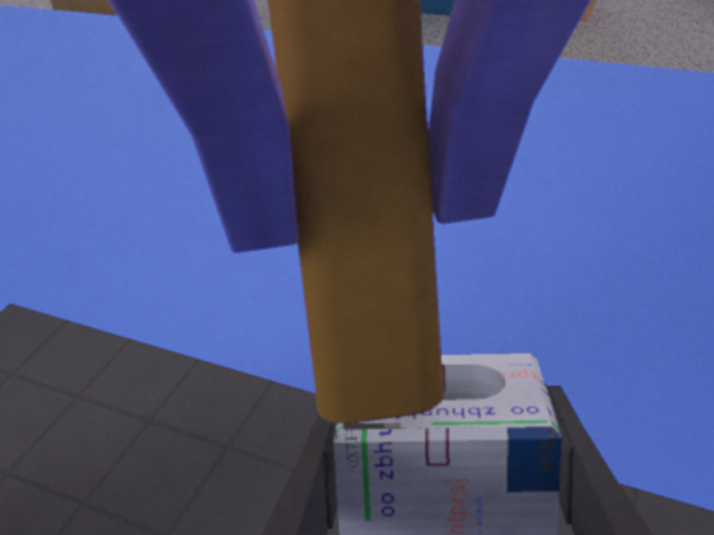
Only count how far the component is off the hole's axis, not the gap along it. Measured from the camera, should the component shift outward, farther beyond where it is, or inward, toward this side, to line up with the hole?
Outward

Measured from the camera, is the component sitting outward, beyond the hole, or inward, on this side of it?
Inward

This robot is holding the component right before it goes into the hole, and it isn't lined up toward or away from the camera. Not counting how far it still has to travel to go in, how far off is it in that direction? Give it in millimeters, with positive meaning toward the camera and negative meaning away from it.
+14 mm

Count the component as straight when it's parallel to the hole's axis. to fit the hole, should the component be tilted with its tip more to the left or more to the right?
left

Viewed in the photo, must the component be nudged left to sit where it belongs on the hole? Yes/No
No

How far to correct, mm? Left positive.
-11 mm

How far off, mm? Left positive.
11 mm

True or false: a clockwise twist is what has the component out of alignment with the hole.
False

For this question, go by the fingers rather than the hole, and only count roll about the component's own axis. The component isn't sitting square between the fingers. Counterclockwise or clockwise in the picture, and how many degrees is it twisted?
Clockwise, 7°

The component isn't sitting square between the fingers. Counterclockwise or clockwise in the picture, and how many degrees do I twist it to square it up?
Counterclockwise, 7°

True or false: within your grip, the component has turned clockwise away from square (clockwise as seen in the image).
True
